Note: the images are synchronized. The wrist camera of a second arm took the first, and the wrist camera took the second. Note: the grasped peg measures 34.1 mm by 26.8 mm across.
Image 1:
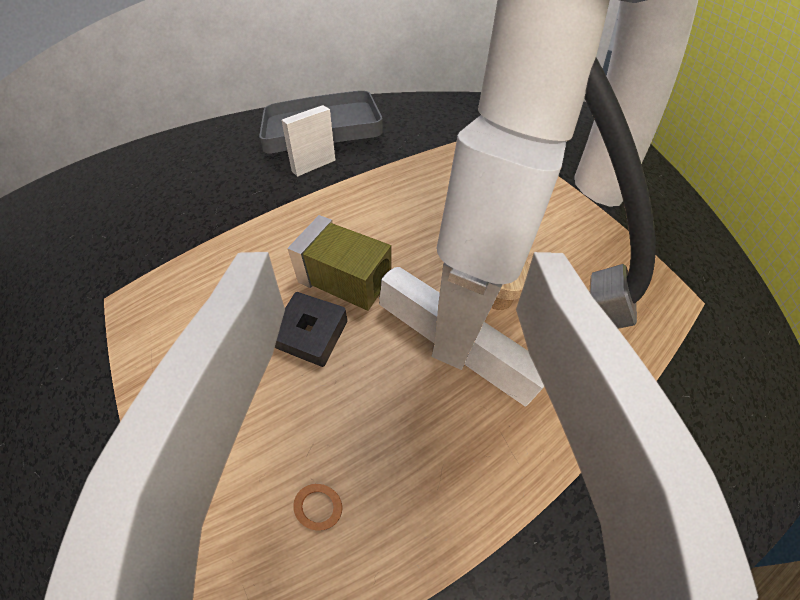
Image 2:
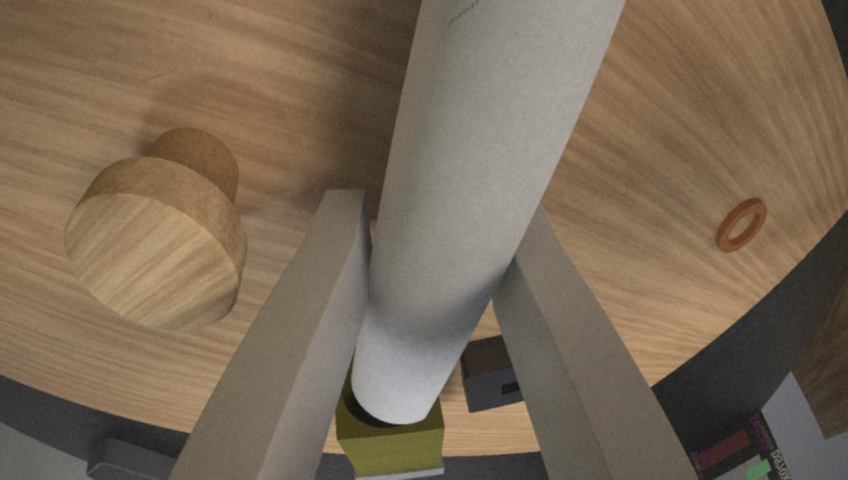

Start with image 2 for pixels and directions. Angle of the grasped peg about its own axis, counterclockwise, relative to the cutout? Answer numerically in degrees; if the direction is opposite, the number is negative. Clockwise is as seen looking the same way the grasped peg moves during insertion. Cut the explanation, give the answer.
-8

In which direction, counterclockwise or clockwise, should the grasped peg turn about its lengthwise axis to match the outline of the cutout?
Counterclockwise

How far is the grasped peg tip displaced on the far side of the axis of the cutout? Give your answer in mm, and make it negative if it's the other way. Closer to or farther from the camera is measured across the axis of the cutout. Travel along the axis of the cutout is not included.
-3.5

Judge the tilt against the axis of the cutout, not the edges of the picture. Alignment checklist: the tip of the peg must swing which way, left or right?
right

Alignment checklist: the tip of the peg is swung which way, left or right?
left

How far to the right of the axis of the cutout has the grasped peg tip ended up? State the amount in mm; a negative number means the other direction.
5.0

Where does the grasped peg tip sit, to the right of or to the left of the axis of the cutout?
Right
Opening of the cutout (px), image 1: (379, 278)
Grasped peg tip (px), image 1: (387, 285)
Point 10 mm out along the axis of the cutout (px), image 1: (390, 283)
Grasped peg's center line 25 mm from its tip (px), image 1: (413, 302)
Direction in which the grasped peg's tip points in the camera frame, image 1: [-0.77, -0.52, 0.36]
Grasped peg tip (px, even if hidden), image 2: (397, 382)
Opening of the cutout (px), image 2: (385, 387)
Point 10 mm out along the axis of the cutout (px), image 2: (383, 376)
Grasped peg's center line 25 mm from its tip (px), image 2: (410, 346)
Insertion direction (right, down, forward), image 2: [0.00, 0.72, 0.70]
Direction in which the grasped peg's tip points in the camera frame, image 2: [-0.21, 0.72, 0.66]
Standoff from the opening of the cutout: 10.1 mm
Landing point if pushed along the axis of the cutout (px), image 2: (399, 393)
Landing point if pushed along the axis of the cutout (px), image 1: (376, 280)

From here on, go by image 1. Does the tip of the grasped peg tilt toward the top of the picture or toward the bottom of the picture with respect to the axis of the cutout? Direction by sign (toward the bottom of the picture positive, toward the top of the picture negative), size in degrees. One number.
-10

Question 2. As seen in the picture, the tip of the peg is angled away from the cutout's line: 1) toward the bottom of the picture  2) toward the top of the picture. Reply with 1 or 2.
2
